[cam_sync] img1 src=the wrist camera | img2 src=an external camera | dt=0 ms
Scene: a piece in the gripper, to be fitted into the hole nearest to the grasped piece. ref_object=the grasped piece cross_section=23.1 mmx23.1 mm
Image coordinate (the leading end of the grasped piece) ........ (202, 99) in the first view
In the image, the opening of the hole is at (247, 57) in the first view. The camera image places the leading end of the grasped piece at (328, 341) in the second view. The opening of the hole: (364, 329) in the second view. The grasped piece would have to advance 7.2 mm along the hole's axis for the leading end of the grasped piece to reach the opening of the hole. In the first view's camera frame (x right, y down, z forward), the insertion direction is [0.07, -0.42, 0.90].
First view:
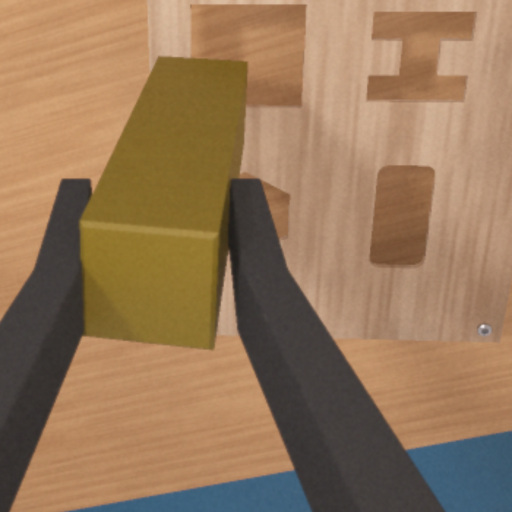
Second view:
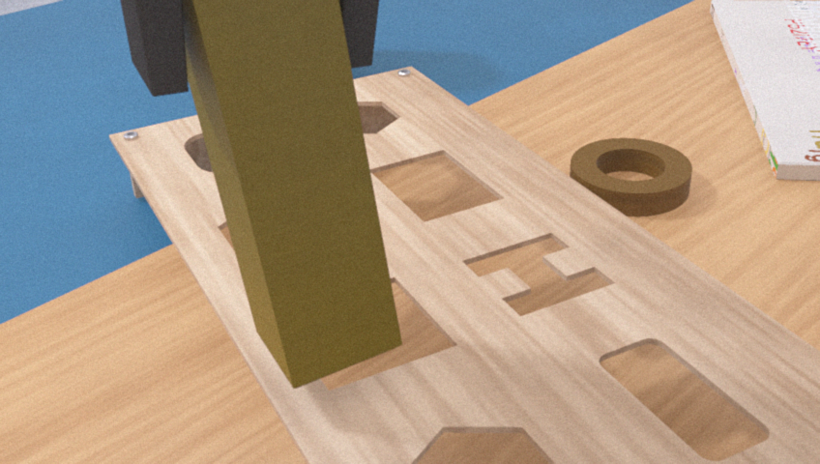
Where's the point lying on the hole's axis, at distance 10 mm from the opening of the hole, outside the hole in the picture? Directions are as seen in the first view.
(248, 73)

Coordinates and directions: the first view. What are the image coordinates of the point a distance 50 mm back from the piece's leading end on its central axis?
(176, 188)

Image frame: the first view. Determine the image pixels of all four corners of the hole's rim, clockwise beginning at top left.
(190, 4), (306, 4), (301, 107), (191, 107)

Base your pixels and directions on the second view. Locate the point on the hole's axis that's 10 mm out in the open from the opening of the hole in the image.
(361, 291)

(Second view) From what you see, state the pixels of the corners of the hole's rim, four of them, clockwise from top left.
(275, 314), (394, 277), (457, 345), (329, 390)

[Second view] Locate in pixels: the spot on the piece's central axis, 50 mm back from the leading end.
(275, 113)

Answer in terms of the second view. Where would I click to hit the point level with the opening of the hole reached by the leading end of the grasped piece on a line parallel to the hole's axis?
(330, 369)

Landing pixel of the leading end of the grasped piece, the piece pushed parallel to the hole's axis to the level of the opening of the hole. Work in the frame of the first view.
(202, 87)

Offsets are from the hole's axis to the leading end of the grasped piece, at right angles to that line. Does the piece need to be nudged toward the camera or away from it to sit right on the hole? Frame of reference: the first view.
Toward it

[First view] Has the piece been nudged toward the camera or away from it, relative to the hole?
Away from it

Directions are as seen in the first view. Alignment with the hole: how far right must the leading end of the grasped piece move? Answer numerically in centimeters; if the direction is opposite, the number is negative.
1.19

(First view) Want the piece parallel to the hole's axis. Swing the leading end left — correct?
yes

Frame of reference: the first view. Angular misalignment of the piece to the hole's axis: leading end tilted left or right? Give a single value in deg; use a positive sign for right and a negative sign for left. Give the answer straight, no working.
5

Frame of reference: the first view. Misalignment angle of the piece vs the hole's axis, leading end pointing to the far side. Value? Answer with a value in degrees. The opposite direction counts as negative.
5

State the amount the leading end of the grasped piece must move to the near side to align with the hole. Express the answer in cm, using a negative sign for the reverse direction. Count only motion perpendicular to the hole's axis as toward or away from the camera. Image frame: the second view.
-1.25

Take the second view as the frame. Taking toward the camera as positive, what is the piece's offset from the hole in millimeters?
12.5 mm
